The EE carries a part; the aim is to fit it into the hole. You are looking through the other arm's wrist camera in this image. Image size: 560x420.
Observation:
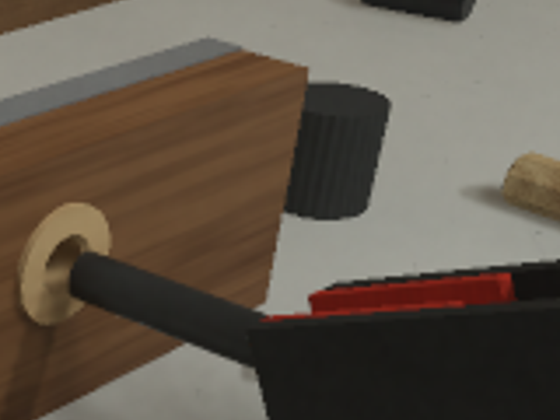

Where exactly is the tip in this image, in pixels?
[82, 274]

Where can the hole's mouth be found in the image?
[66, 265]

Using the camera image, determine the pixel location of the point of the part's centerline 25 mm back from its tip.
[221, 327]

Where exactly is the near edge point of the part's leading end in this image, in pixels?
[71, 268]

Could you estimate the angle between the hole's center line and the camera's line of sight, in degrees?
54°

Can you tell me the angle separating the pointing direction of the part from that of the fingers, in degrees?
28°

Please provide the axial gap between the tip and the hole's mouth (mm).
3.5 mm

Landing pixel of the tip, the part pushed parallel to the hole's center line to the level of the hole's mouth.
[66, 266]

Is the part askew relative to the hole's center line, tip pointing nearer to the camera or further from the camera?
Nearer

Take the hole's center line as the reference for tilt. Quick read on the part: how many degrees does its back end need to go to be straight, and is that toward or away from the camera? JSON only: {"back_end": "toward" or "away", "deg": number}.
{"back_end": "toward", "deg": 6}

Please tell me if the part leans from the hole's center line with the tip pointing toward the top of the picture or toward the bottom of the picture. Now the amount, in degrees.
Down, 4°

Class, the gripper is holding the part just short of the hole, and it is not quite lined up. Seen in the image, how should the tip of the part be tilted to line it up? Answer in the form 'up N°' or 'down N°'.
up 4°
